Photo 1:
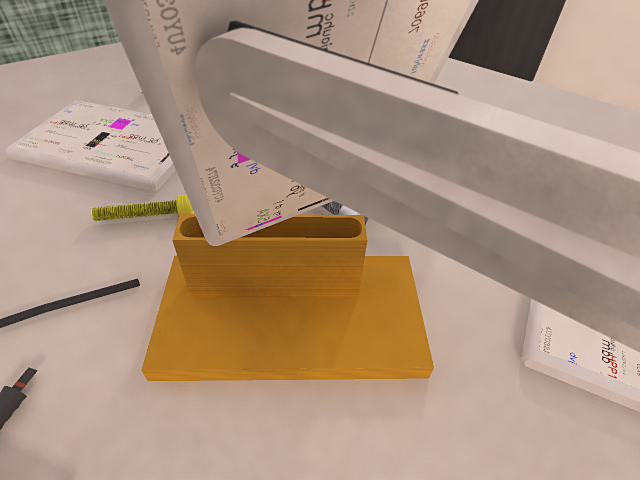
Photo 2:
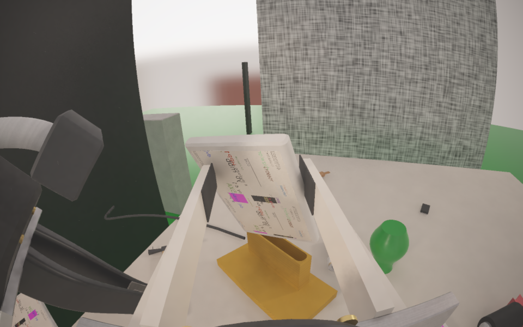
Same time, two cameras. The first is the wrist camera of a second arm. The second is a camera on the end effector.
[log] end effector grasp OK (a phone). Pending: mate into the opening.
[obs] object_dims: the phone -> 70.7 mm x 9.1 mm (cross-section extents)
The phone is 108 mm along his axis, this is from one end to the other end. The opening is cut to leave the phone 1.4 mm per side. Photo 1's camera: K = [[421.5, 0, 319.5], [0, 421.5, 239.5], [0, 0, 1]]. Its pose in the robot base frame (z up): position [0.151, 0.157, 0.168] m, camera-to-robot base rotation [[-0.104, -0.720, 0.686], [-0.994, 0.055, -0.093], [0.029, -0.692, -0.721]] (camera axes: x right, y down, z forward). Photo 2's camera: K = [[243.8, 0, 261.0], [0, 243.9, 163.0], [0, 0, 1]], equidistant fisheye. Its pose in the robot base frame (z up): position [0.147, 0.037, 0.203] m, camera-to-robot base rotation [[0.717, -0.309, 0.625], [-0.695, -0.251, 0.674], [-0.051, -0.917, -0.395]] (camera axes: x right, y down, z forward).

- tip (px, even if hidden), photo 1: x=297, y=203
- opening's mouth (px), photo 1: x=271, y=227
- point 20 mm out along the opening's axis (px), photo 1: x=268, y=188
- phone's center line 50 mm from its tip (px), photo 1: x=309, y=123
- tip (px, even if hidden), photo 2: x=279, y=233
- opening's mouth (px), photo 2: x=276, y=239
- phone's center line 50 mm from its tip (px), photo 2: x=261, y=200
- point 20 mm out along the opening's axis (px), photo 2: x=275, y=223
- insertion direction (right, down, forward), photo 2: [0.05, 0.92, 0.39]
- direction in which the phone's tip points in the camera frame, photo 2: [0.32, 0.70, 0.64]
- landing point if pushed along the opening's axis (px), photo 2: x=279, y=248
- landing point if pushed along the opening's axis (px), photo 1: x=298, y=236

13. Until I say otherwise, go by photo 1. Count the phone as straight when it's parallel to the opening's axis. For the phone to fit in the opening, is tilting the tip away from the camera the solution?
No

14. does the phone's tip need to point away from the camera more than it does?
no

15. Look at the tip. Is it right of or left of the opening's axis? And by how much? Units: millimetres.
right, 10.5 mm

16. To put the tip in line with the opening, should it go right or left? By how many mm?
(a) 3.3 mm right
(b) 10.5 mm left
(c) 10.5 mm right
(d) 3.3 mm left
b

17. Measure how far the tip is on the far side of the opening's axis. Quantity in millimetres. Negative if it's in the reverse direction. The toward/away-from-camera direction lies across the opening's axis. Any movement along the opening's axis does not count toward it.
-6.0

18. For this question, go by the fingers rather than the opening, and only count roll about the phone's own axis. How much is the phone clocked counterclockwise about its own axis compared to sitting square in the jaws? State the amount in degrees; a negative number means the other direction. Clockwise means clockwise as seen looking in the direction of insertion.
-25

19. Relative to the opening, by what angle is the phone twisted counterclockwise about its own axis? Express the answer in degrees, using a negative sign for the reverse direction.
+26

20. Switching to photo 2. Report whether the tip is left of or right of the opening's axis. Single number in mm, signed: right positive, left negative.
+3.3

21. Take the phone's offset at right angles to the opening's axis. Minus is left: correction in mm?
-3.3 mm

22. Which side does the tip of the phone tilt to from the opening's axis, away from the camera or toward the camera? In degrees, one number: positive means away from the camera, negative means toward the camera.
+20

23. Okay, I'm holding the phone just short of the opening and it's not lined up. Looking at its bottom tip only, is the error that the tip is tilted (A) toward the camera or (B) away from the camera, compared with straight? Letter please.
B
